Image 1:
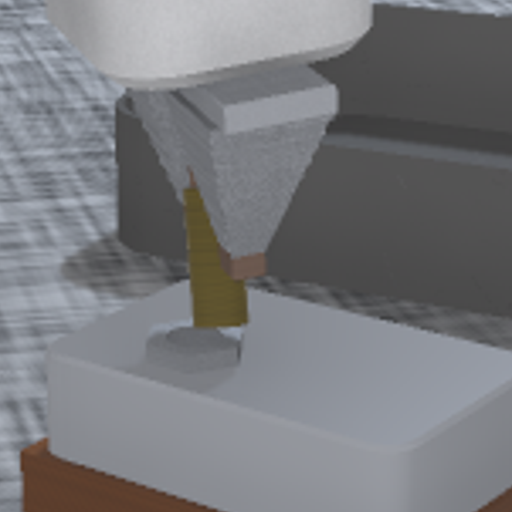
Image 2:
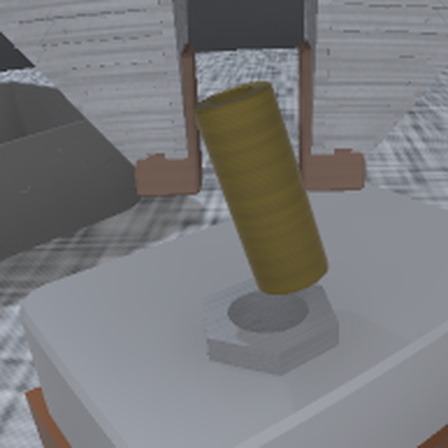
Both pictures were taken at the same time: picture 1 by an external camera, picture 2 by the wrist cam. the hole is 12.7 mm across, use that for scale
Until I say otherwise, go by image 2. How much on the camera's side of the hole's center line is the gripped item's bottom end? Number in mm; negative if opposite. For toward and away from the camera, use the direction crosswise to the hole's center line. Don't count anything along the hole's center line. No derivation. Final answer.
-4.8

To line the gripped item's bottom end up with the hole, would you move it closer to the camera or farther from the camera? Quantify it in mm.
Closer, 4.8 mm

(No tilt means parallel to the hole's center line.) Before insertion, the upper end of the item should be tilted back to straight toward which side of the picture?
Right

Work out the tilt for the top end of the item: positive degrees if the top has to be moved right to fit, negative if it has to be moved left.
+15°
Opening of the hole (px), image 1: (194, 336)
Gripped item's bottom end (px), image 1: (221, 324)
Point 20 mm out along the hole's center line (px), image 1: (194, 250)
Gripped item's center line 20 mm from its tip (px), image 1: (214, 233)
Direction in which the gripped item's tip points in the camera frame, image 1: [0.09, 0.99, 0.10]
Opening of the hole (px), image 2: (268, 310)
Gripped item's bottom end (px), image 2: (292, 273)
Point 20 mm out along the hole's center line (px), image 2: (262, 190)
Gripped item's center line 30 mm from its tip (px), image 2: (232, 97)
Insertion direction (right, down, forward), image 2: [0.06, 0.90, 0.44]
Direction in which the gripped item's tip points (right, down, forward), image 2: [0.31, 0.85, 0.41]
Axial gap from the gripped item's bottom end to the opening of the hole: 3.7 mm
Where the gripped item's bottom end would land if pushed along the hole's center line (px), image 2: (293, 293)
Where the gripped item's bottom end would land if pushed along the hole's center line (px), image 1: (221, 340)

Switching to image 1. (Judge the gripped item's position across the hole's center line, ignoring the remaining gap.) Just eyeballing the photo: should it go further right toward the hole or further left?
It should go further left.
